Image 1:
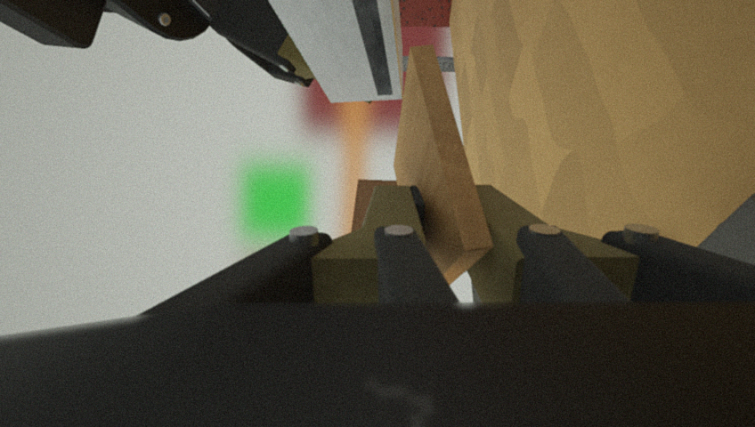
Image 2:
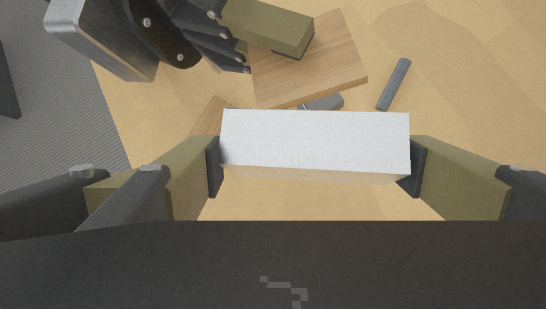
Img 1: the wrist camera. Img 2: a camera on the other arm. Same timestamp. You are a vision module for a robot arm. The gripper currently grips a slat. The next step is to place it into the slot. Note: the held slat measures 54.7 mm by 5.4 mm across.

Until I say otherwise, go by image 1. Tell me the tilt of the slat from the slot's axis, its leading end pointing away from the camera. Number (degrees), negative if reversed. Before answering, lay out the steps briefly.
If it were straight, the slat would be seen about 70° from end-on
It's seen about 55° from end-on
Its back end leans 70 - 55 = 15° closer to the camera, so its leading end points farther from the camera
Answer: 15

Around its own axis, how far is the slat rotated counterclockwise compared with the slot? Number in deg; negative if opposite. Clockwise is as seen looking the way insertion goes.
-10

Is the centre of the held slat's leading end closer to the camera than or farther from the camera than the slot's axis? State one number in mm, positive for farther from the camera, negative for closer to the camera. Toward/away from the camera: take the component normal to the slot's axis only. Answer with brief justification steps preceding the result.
Image 1: leading end at [408, 118], slot at [377, 58]
Image 2: leading end at [311, 97], slot at [311, 129]
Let g be the gap along the axis, d the offset away from image 1's camera, and s the offset to the right in image 1
s ≈ 9.3 mm
In image 1 it looks 16.4 mm out along the axis: 0.88 g + 0.47 d - 0.02 s = 16.4
In image 2 it looks -0.7 mm across the axis (right is positive): 1.0 d + 0.08 s = -0.7
Solving: g = 19.6 mm, d = -1.4 mm
Answer: -1.4

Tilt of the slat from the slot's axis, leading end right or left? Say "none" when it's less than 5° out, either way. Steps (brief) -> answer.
Leading end at [408, 118]
30 mm back along its center line: [430, 209]
If it were straight, that would be at [409, 218]
The difference has a component of 18.9 px right
At about 3.58 px/mm, that's 18.9 / 3.58 = 5.3 mm
Its back end leans asin(5.3 / 30) = 10° that way, so its leading end points left
Answer: Left

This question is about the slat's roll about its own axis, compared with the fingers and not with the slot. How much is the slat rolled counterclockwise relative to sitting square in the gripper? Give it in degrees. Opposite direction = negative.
-3
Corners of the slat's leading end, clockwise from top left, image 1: [409, 46], [432, 43], [407, 162], [393, 164]
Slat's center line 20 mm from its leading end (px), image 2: [302, 67]
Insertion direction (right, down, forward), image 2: [-0.08, 0.97, -0.22]
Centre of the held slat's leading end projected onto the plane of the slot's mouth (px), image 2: [309, 136]
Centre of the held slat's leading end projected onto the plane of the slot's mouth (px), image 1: [407, 55]

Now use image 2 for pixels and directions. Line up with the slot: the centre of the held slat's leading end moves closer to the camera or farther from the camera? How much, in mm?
Closer, 9.3 mm
